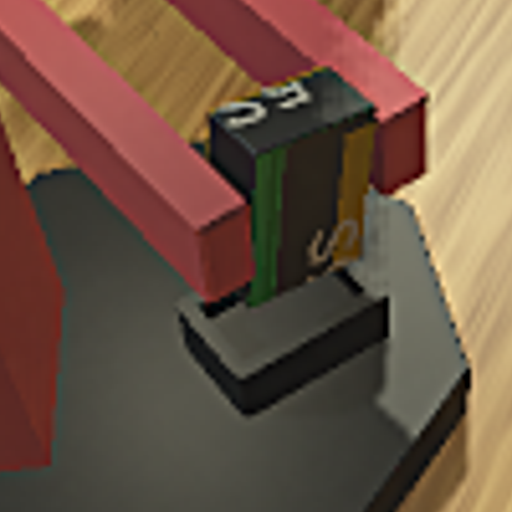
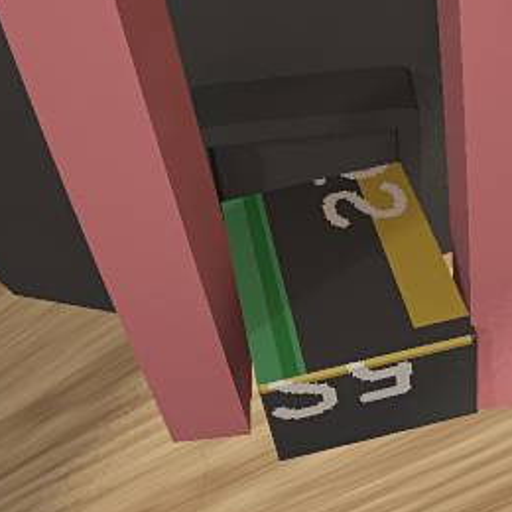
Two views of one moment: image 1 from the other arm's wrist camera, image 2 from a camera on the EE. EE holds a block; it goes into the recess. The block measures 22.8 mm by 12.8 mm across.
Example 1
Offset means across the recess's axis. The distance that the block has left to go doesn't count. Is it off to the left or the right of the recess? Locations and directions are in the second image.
right
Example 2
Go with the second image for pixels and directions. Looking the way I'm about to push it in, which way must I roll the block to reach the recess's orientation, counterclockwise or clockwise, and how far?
Clockwise, 2°.
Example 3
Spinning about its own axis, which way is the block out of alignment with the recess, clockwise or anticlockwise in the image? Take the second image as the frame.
It's out anticlockwise.
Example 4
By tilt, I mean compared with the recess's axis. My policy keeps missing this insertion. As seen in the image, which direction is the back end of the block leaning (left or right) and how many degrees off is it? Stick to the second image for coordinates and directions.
Right, 10 degrees
